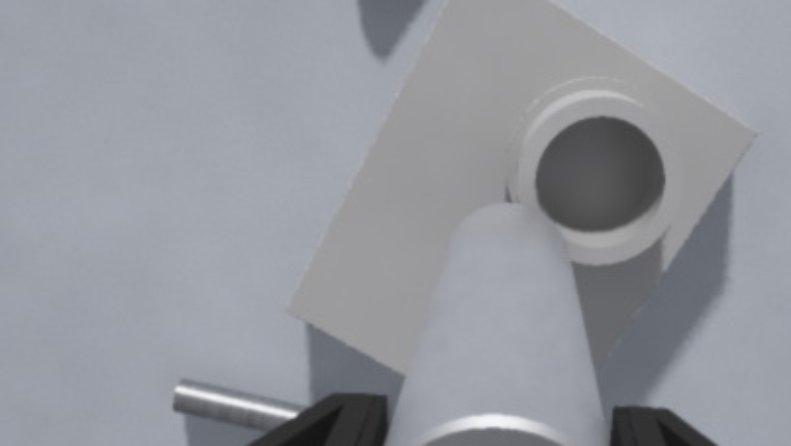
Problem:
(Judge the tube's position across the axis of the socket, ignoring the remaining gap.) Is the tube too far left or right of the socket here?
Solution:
left

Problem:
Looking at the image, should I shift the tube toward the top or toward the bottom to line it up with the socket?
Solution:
Shift it toward the top of the image.
